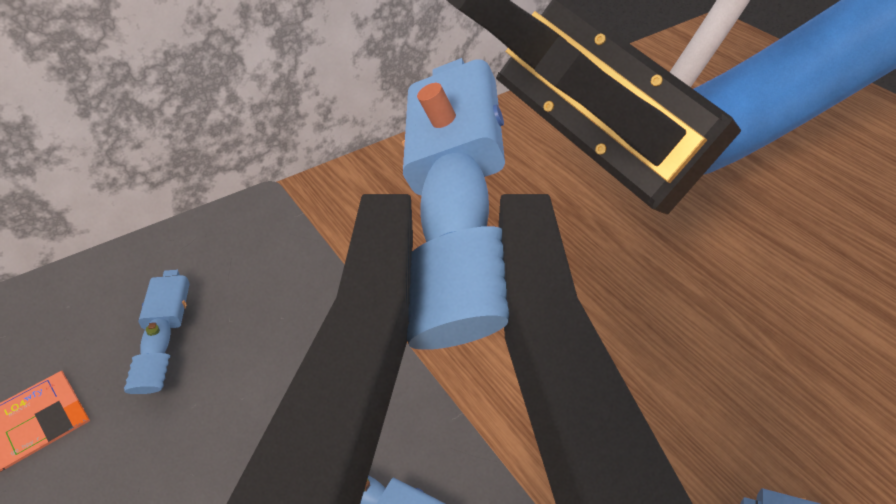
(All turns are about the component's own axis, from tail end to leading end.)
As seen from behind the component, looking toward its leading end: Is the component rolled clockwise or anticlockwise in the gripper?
Anticlockwise

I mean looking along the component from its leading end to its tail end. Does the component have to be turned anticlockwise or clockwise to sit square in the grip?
Anticlockwise

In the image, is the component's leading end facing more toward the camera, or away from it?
Away

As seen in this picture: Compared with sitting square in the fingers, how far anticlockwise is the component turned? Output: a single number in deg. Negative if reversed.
23

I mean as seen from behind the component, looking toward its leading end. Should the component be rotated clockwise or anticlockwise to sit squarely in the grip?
Clockwise
